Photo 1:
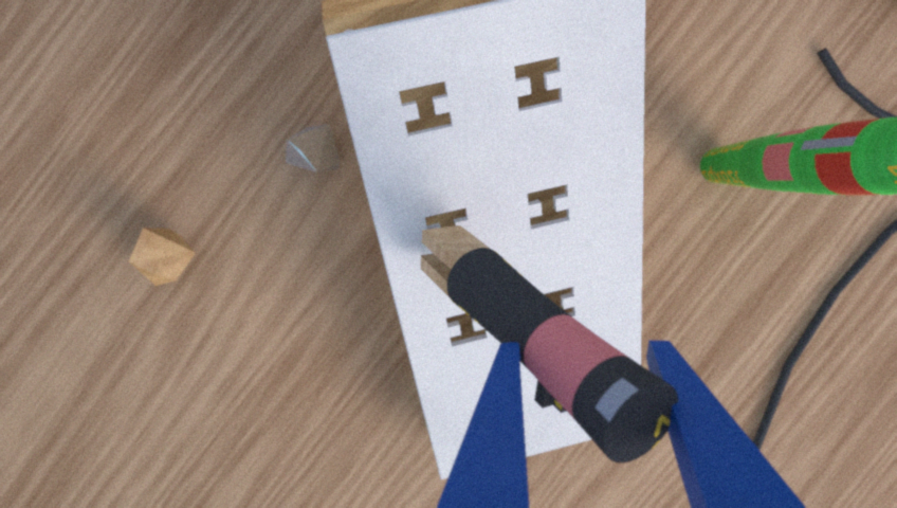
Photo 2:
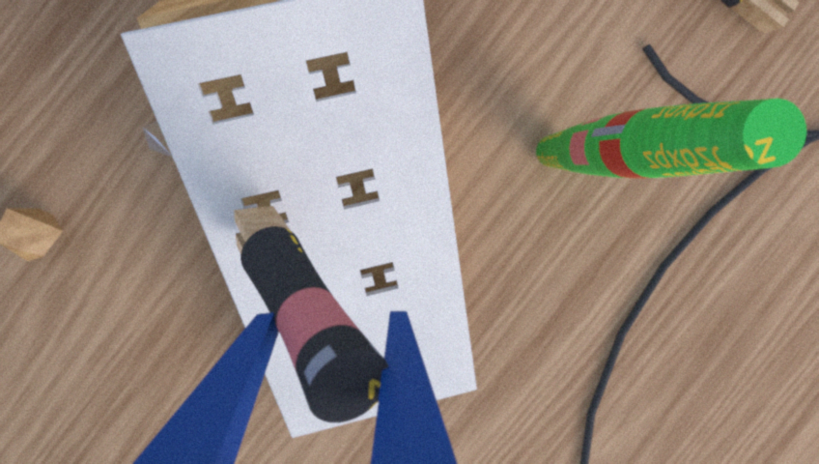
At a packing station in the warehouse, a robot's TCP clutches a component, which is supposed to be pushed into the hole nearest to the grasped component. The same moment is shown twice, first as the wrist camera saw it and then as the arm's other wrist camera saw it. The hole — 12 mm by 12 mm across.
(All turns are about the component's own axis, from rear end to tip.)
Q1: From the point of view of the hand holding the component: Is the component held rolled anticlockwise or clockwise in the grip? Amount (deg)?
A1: 9° clockwise
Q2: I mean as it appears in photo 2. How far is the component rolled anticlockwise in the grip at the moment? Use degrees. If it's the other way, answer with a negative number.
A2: -9
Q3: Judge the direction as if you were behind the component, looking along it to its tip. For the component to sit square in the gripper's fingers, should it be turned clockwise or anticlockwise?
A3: anticlockwise
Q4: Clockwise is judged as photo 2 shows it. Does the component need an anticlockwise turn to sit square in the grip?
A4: yes
